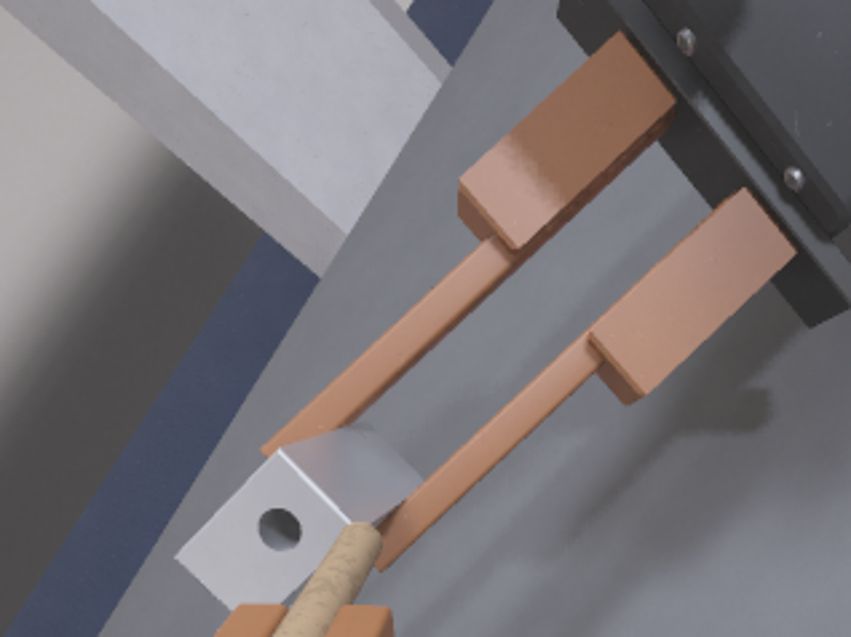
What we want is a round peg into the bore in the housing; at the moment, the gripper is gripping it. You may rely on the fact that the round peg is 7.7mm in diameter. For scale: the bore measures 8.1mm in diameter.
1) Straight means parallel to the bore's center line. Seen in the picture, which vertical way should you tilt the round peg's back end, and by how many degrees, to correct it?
Up, 11°

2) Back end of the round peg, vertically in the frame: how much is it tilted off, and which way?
11°, down

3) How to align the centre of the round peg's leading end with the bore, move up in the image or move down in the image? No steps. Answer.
Up

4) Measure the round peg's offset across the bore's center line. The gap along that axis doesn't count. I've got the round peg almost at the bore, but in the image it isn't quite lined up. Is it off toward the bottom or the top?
bottom

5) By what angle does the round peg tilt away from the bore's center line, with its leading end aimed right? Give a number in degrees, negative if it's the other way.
-3

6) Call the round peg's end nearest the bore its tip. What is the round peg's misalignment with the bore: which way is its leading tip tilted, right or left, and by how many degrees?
Left, 3 degrees

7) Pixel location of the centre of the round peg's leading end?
(361, 541)

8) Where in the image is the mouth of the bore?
(279, 529)

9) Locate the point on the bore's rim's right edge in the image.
(301, 530)

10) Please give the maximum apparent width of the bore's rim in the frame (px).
46 px

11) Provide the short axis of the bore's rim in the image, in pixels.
41 px

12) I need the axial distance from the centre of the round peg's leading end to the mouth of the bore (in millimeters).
0.9 mm

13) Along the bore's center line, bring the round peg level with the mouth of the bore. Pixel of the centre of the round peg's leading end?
(362, 540)

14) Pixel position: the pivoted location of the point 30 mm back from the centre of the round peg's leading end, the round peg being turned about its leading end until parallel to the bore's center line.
(299, 587)

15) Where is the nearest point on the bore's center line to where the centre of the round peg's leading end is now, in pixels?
(277, 530)
